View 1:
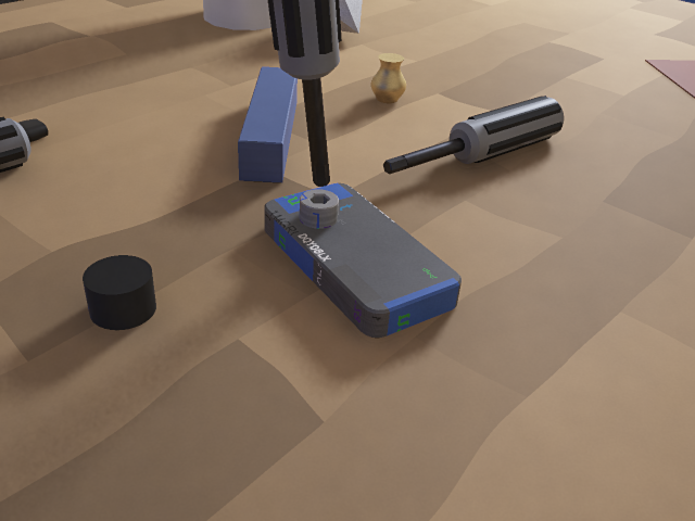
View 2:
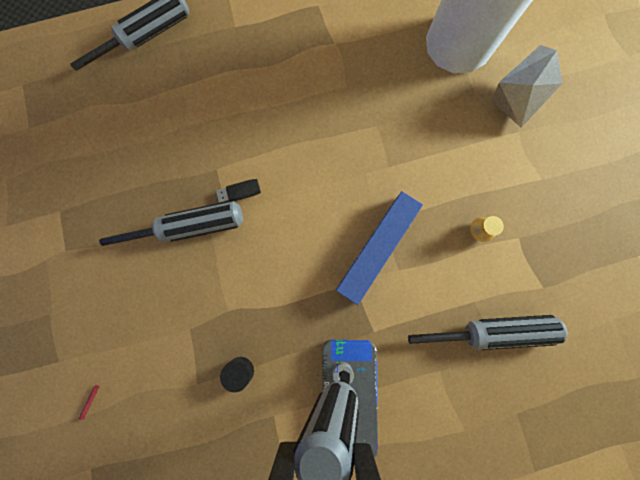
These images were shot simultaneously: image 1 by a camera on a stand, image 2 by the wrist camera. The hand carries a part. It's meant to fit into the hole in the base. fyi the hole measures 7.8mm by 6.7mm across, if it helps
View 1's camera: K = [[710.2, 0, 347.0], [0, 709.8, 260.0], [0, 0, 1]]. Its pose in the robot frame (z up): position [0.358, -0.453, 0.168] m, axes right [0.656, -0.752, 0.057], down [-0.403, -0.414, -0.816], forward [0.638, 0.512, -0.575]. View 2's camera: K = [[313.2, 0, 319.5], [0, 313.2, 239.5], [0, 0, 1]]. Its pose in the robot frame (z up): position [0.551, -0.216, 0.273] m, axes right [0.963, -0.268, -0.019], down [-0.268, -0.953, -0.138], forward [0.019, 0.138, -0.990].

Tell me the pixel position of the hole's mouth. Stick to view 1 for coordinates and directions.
[319, 198]

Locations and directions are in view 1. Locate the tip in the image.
[321, 182]

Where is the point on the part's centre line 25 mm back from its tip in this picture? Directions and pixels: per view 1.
[316, 127]

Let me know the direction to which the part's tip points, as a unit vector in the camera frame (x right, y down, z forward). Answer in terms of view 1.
[0.06, 0.77, 0.63]

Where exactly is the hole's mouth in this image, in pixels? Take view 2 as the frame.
[343, 375]

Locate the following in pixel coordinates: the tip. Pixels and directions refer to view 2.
[346, 375]

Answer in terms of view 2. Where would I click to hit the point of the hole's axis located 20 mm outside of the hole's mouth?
[344, 384]

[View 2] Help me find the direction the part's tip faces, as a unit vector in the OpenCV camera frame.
[0.16, 0.14, 0.98]

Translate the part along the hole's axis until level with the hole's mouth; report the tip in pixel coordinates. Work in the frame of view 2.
[345, 373]

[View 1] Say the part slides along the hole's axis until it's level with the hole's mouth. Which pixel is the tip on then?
[321, 195]

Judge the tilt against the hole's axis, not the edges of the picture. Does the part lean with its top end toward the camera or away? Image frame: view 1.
toward

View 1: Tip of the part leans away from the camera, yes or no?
Yes

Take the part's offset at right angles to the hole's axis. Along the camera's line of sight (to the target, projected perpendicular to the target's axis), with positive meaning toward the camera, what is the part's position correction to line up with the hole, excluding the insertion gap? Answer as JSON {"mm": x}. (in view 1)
{"mm": 2.4}

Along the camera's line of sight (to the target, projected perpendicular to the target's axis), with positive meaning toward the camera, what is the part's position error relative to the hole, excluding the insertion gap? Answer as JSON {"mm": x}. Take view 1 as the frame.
{"mm": -2.4}

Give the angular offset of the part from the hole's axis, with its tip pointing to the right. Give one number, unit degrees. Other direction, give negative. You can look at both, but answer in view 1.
+7

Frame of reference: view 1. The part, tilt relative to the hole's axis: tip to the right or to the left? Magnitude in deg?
7 degrees right

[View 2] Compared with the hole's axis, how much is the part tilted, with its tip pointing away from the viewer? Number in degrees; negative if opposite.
+2

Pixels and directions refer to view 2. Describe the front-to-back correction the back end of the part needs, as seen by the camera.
Leaning away from the camera
